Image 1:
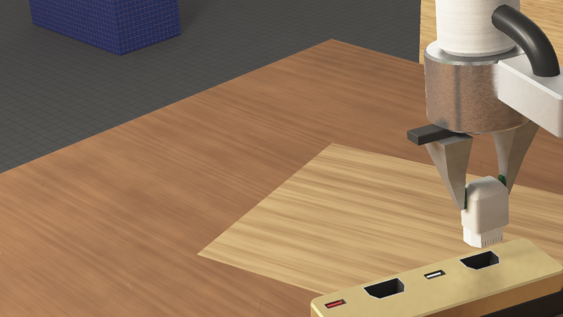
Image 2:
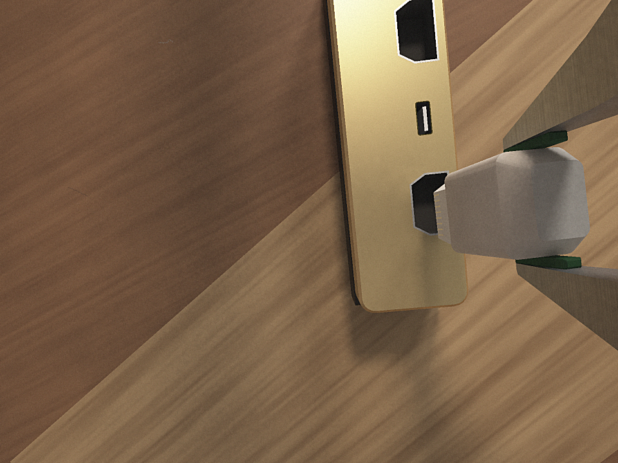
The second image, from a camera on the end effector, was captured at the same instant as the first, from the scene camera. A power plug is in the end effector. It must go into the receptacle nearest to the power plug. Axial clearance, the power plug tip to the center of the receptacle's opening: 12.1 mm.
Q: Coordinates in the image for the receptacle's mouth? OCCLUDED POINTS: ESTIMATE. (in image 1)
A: (481, 260)
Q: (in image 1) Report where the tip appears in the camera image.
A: (485, 240)
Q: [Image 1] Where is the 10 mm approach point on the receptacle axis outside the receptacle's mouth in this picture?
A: (482, 247)
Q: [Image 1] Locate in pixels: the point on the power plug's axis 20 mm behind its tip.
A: (484, 212)
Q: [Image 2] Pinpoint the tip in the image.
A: (454, 213)
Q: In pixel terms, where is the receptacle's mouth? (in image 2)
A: (431, 204)
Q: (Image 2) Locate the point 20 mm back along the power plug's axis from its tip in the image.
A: (493, 208)
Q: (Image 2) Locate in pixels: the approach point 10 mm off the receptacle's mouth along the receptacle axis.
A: (441, 202)
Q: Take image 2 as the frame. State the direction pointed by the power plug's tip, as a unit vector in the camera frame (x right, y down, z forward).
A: [-0.05, 0.01, 1.00]
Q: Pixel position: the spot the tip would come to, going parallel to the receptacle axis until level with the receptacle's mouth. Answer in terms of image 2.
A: (440, 214)
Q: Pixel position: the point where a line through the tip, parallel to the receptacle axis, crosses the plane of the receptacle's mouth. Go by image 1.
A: (484, 256)
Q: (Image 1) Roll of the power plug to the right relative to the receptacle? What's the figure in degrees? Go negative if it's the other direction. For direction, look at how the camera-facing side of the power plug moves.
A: 0
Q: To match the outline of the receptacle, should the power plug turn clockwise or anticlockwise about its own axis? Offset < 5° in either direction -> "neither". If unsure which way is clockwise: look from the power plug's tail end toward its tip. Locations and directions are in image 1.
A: neither
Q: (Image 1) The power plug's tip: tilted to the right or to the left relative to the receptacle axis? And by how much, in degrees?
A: 5° right
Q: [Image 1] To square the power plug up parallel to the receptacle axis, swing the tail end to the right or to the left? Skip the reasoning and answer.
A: right
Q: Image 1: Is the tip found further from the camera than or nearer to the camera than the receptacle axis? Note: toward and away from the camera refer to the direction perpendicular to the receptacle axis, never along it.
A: further
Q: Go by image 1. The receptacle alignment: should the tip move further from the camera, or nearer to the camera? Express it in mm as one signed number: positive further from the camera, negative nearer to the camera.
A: -5.2
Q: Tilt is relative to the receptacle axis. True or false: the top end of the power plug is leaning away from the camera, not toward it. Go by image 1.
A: True
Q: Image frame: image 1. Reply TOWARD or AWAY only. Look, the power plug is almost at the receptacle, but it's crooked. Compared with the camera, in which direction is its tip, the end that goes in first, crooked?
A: TOWARD
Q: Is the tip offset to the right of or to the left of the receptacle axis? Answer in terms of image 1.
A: right
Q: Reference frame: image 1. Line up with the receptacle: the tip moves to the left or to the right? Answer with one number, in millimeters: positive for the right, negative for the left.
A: -1.7
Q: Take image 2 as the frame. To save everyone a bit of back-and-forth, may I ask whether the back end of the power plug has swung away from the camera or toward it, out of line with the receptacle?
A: Away
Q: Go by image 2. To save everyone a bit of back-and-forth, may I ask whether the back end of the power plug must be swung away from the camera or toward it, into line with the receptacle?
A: Toward
